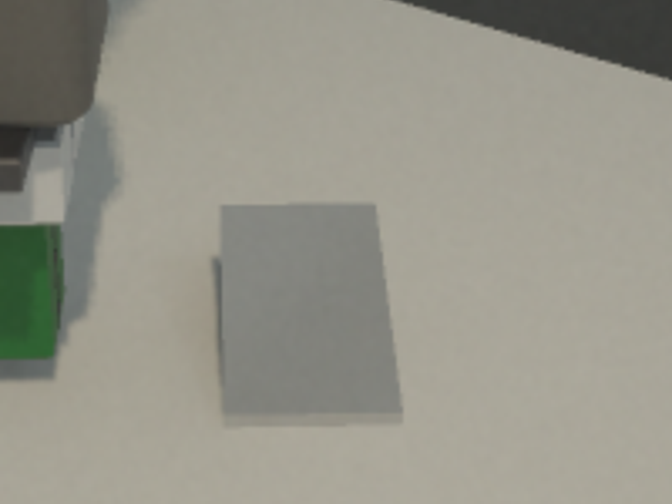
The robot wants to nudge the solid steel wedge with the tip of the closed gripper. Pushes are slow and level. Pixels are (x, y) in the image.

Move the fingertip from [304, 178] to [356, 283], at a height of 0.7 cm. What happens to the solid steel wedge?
It slides, and turns clockwise by about 15° (seen from above).
